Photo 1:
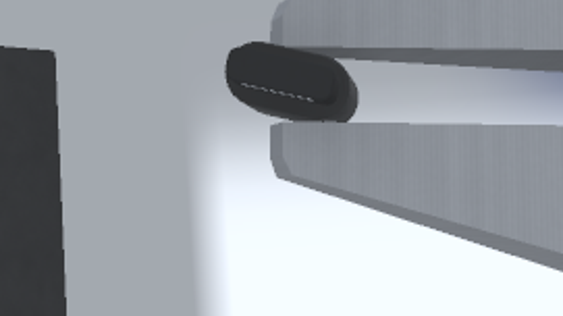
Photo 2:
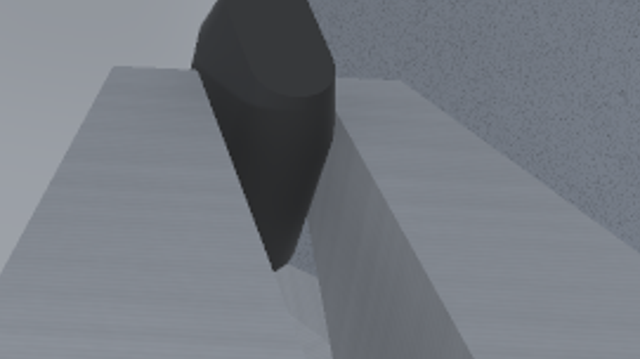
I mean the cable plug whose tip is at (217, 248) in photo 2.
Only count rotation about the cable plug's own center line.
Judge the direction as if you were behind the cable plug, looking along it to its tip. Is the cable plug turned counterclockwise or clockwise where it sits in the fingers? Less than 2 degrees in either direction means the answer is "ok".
counterclockwise

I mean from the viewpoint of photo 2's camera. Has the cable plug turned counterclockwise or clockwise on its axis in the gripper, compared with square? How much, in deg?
counterclockwise, 13 degrees

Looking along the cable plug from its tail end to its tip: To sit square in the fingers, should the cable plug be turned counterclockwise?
no

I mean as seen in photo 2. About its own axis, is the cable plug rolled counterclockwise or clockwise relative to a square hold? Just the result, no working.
counterclockwise
